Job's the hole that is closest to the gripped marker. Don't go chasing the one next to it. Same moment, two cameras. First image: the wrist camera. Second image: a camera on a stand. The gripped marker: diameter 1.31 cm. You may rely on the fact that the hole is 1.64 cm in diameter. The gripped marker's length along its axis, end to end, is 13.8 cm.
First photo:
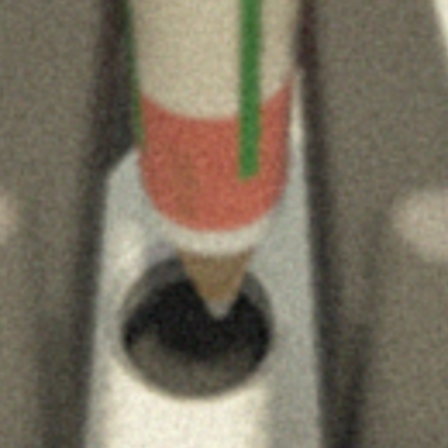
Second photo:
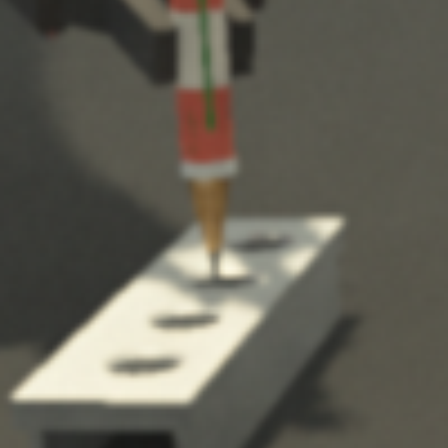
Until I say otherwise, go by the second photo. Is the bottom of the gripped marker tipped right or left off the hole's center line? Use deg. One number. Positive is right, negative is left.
-1

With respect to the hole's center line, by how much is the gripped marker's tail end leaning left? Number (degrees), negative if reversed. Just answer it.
-1

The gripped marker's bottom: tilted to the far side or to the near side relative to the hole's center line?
near side

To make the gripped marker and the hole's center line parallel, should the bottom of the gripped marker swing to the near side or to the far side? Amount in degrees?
2° to the far side

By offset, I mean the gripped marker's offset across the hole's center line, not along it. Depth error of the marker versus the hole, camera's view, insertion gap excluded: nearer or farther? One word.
nearer

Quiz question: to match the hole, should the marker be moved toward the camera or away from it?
Away from it
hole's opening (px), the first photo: [196, 316]
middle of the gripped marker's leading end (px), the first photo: [218, 311]
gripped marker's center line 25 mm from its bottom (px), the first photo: [215, 198]
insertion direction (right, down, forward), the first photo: [-0.02, 0.59, 0.81]
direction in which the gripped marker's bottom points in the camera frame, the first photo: [0.00, 0.57, 0.82]
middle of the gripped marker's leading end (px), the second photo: [215, 275]
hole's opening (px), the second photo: [224, 278]
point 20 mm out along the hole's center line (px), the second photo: [218, 204]
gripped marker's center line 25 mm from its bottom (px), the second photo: [209, 182]
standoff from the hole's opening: 1 mm
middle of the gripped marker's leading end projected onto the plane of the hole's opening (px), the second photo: [216, 279]
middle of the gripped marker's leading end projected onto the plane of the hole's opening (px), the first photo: [218, 316]

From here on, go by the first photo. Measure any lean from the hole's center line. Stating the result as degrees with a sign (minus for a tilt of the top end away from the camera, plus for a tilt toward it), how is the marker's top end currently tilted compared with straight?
+2°

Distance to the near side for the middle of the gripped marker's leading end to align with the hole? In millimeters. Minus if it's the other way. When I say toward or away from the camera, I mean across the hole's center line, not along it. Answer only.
0

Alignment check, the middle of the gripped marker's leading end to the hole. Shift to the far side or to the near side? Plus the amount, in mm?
0 mm
